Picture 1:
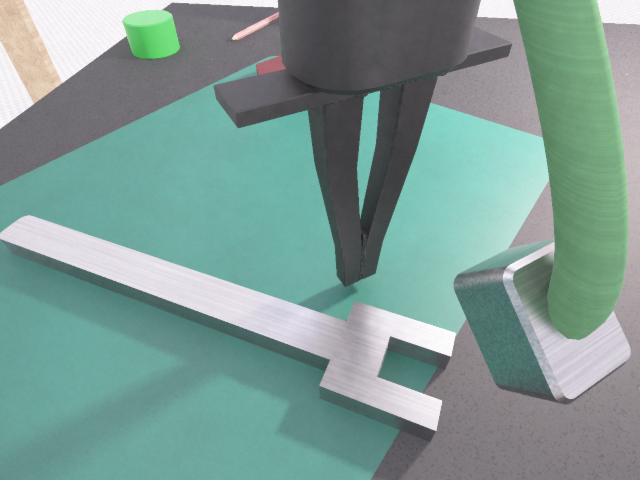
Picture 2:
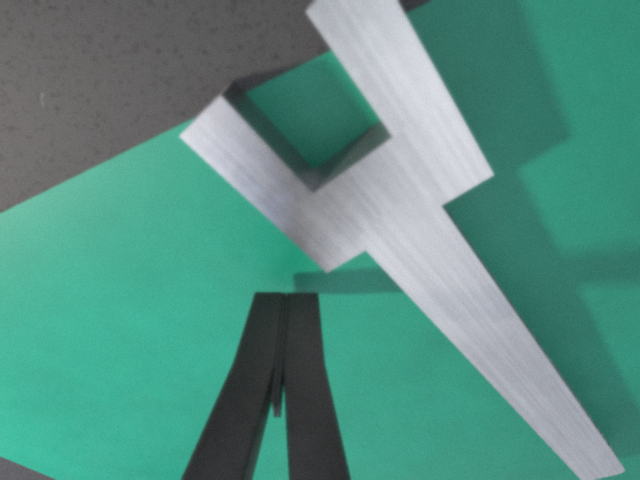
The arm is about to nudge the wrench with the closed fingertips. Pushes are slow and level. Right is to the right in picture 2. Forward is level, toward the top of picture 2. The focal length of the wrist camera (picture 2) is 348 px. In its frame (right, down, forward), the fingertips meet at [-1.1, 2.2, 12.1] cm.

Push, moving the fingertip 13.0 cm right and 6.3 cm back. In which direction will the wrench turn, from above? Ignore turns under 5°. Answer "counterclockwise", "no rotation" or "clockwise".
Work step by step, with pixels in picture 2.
The push goes from [287, 302] to [579, 396].
In picture 2, it goes mostly right.
The center of mass is at [496, 339].
The push's line passes below the center of mass.
Pushing right, below the center of mass, turns it counterclockwise.
Answer: counterclockwise

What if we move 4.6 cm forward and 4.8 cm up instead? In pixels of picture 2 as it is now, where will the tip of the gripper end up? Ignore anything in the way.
[246, 332]

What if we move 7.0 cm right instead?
[487, 302]

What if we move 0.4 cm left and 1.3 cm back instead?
[279, 326]

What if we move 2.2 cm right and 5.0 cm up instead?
[363, 464]

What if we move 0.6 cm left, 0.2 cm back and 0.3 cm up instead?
[268, 313]
